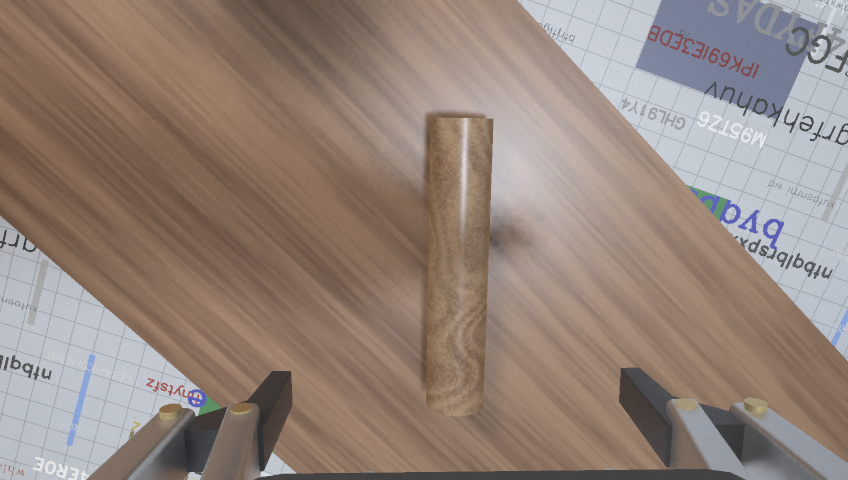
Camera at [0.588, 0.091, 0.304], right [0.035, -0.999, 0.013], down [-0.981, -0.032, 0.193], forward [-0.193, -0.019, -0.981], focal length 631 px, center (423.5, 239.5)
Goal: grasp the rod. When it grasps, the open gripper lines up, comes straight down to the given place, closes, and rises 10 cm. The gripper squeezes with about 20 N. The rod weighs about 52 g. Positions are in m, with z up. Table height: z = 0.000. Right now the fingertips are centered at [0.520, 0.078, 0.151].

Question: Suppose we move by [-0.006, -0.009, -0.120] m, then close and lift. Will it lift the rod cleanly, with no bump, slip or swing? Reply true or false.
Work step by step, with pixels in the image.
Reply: Open fingertips: [362, 288] and [552, 286]
Their height above the table: 0.031 m
Way in: clear.
Between the pads: nothing. They close 0.003 m short of it.
Answer: false

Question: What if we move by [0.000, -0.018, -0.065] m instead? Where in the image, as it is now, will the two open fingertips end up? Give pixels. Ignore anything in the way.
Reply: [377, 313] and [612, 311]

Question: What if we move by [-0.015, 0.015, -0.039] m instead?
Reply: [269, 379] and [532, 377]

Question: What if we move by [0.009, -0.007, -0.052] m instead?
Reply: [343, 298] and [595, 296]

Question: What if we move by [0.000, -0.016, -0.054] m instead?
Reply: [369, 321] and [617, 319]
